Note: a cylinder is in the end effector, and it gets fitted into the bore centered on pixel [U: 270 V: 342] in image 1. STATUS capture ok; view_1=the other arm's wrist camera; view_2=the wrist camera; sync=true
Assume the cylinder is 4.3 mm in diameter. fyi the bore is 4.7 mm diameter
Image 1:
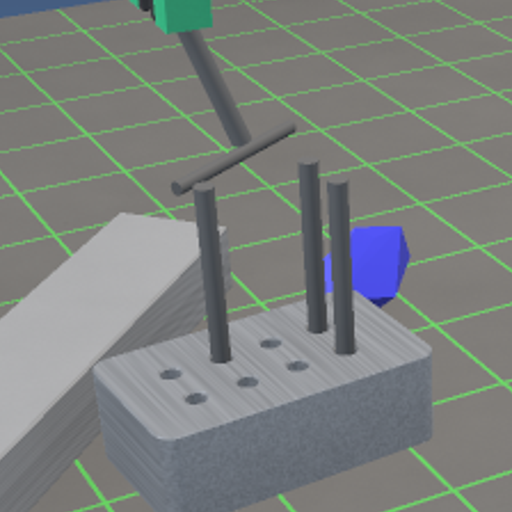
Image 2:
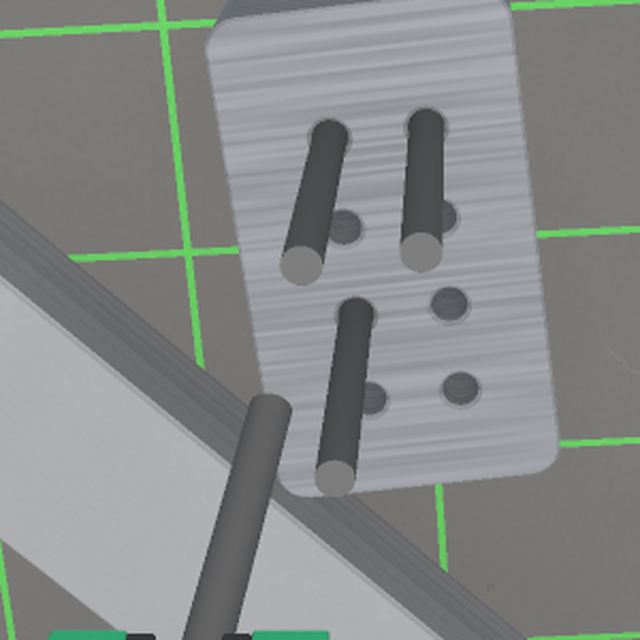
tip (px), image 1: [242, 142]
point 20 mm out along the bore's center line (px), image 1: [263, 258]
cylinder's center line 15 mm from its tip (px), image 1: [209, 75]
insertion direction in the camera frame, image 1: [0.00, 0.80, 0.60]
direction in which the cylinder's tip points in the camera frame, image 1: [0.35, 0.72, 0.60]
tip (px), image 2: [270, 408]
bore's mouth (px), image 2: [343, 229]
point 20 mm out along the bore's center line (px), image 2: [331, 296]
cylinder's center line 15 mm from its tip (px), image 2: [236, 533]
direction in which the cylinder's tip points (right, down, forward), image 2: [0.11, -0.58, 0.81]
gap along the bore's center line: 44 mm
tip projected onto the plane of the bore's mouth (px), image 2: [308, 236]
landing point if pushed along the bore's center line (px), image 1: [258, 334]

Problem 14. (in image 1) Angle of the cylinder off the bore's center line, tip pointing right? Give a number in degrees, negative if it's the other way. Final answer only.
21

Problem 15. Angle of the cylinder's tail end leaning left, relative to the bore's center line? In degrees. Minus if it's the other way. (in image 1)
21

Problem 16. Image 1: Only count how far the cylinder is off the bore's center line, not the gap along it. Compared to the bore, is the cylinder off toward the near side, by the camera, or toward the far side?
Toward the far side, 4 mm.

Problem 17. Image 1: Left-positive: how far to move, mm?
-2 mm

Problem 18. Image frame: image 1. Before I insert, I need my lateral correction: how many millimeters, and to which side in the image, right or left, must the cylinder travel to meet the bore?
2 mm, right
